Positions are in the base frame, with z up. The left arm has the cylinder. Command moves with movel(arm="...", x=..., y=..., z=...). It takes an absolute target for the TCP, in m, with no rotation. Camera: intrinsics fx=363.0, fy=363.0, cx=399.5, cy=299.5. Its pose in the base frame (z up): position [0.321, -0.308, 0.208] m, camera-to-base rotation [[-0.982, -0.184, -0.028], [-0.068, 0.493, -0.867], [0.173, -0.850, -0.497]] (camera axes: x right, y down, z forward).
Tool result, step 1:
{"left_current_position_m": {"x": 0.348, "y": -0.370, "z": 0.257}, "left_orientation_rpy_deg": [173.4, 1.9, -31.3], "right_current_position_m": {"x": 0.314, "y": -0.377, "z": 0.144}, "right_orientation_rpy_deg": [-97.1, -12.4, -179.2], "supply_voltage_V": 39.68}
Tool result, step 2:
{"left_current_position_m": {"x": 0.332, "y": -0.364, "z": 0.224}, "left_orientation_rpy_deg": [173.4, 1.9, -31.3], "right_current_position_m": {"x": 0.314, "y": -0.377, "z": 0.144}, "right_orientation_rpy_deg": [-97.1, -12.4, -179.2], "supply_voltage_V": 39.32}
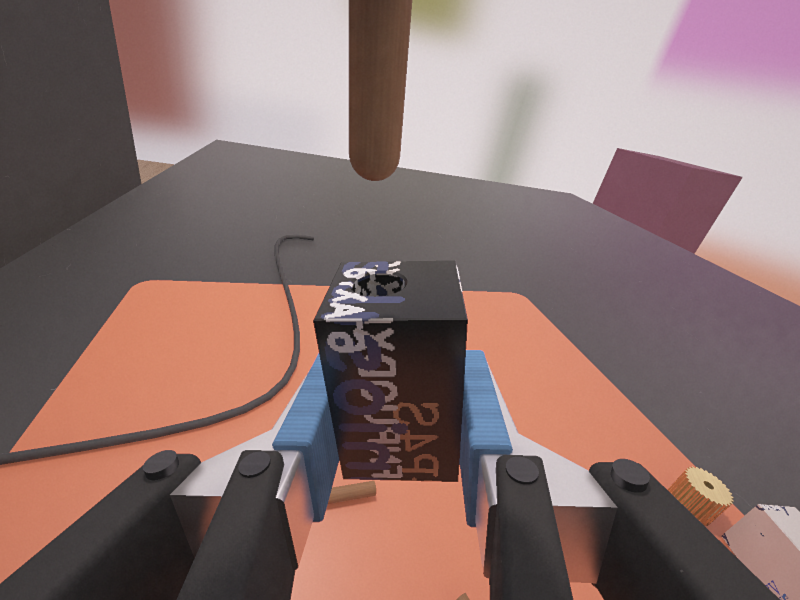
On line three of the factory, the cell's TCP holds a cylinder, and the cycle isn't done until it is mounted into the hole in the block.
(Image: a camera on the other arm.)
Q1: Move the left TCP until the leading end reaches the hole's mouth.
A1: movel(arm="left", x=0.329, y=-0.369, z=0.203)

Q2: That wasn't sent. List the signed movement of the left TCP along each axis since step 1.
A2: {"x": -0.016, "y": 0.006, "z": -0.033}

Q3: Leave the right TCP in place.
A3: movel(arm="right", x=0.314, y=-0.377, z=0.144)
